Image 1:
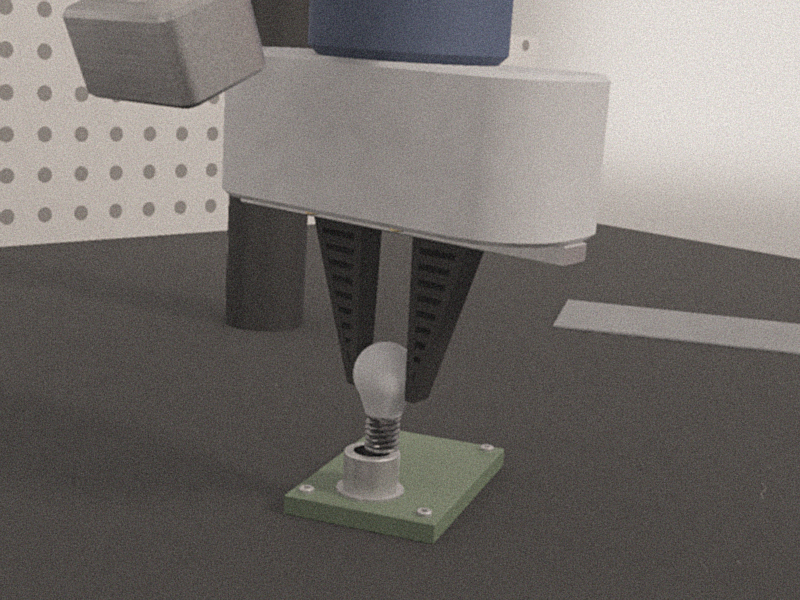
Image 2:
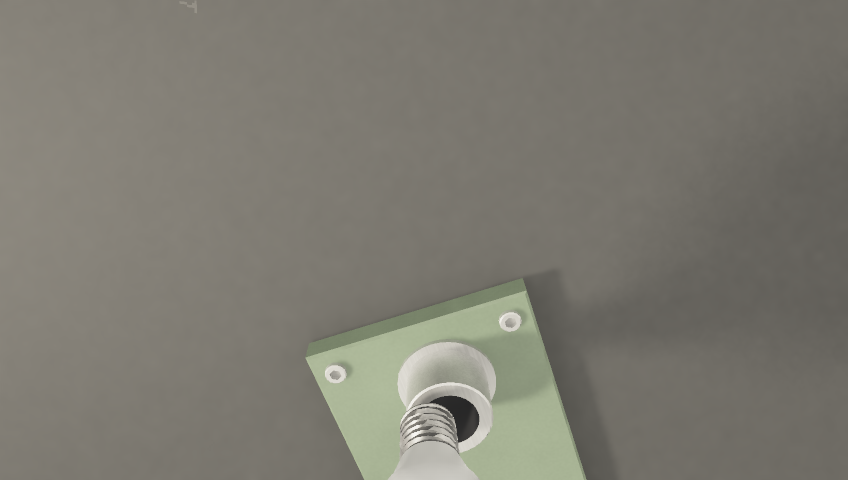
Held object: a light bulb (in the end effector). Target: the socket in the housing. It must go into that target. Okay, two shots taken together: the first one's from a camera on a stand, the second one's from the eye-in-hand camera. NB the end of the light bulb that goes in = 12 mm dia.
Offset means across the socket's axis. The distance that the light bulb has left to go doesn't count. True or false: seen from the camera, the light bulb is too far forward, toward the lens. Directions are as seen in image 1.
True
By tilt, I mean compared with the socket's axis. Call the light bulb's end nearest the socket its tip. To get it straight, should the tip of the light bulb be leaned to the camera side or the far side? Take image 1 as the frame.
Lean it 2° to the far side.
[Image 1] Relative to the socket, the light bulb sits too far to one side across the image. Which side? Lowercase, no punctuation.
right
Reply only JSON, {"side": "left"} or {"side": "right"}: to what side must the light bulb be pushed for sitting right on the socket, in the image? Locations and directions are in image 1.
{"side": "left"}
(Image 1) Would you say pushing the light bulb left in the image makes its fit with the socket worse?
No
